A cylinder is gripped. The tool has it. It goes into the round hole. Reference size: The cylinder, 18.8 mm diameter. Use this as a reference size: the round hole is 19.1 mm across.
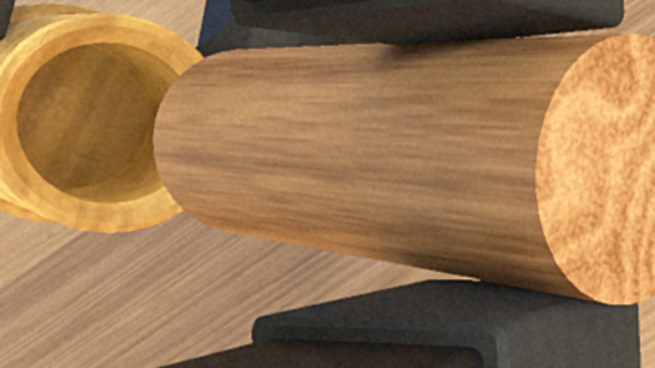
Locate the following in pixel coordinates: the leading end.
(250, 142)
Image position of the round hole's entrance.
(118, 124)
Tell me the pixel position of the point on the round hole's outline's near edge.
(22, 107)
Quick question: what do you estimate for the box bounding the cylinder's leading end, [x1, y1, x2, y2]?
[153, 50, 333, 233]
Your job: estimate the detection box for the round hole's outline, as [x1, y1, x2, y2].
[21, 42, 203, 205]
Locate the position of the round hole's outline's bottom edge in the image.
(101, 204)
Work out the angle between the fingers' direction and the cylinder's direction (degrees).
75
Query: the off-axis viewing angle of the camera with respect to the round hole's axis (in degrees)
17
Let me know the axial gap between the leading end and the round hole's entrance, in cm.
2.6
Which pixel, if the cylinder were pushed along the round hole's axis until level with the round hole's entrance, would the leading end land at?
(155, 125)
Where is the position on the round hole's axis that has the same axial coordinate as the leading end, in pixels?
(208, 141)
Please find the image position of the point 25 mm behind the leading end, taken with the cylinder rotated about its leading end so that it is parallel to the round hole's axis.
(377, 164)
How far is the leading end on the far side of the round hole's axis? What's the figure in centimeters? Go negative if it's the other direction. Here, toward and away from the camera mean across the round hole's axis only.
0.4
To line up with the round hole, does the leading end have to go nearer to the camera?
yes
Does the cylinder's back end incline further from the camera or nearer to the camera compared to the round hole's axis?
further
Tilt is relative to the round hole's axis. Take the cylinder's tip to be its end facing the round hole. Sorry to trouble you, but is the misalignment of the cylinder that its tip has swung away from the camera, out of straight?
No
